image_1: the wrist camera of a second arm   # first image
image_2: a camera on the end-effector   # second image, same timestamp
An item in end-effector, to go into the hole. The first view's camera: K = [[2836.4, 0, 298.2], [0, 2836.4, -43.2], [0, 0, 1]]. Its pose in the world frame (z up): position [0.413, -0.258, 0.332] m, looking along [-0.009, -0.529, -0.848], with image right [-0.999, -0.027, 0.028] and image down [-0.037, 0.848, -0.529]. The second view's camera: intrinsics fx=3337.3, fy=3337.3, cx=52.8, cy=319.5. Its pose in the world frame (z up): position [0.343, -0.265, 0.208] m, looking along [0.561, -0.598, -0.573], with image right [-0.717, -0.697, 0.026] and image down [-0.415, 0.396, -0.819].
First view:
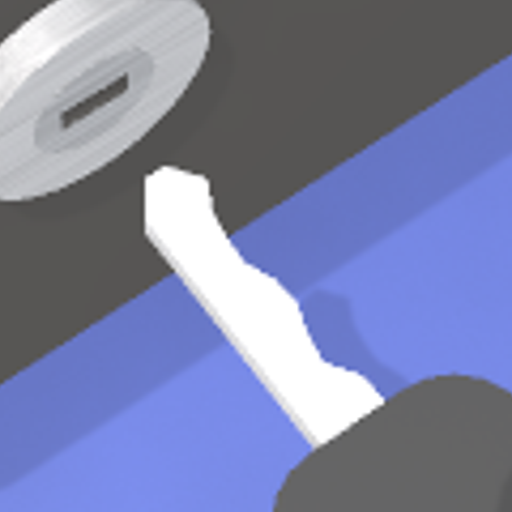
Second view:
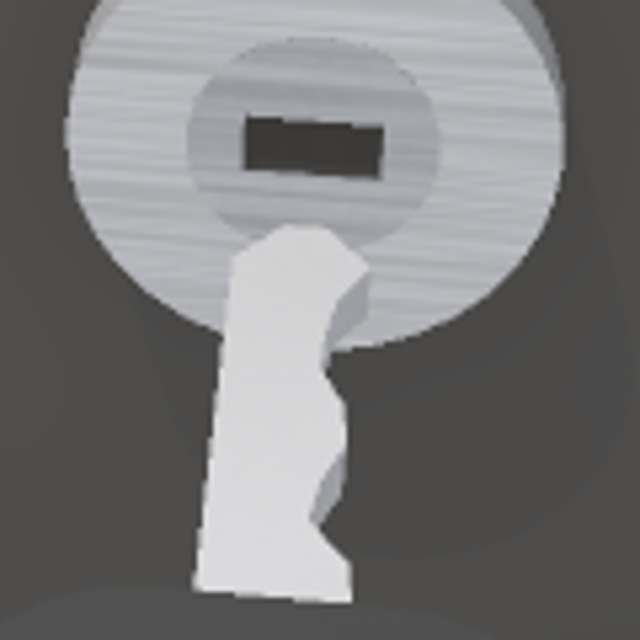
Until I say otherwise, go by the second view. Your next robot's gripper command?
It's lined up and straight, so push it straight in.
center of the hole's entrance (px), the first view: (94, 101)
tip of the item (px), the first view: (155, 179)
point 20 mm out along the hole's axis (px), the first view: (233, 277)
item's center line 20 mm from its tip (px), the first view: (299, 360)
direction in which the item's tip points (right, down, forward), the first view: [-0.59, -0.69, 0.41]
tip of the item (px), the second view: (304, 250)
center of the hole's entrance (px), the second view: (312, 147)
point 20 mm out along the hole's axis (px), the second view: (292, 390)
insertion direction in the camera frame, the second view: [0.11, -0.57, 0.82]
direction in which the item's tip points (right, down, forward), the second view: [0.11, -0.57, 0.82]
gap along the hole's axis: 9 mm
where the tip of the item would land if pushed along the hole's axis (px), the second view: (312, 147)
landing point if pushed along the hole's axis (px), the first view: (94, 101)
